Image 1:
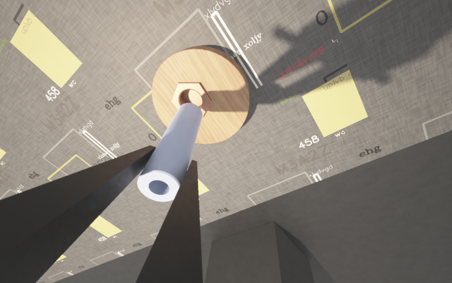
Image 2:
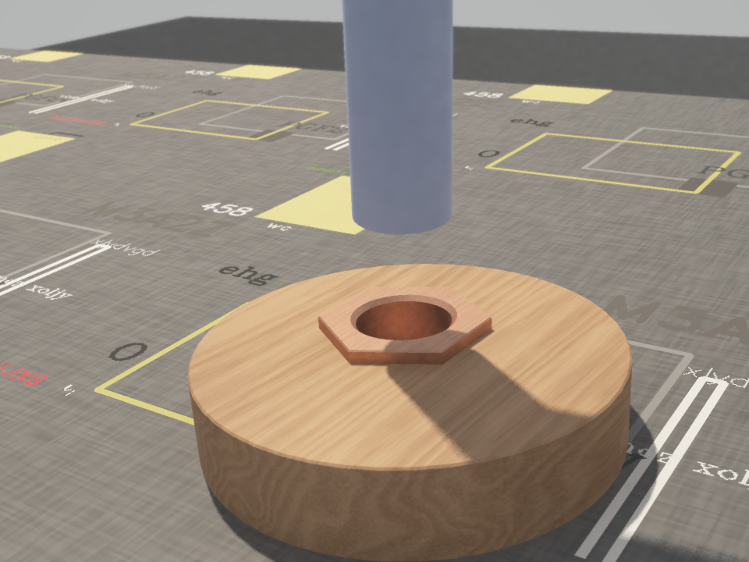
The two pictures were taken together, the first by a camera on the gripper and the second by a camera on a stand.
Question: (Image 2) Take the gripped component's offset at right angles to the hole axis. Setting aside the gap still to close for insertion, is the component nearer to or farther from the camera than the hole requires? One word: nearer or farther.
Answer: nearer
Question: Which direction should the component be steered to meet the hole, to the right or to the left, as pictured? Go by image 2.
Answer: It should be steered to the left.
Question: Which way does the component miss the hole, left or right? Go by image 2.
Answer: right
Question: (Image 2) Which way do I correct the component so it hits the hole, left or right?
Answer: left
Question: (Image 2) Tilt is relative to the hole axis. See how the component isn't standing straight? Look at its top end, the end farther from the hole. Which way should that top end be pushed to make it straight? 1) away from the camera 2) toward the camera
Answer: 1
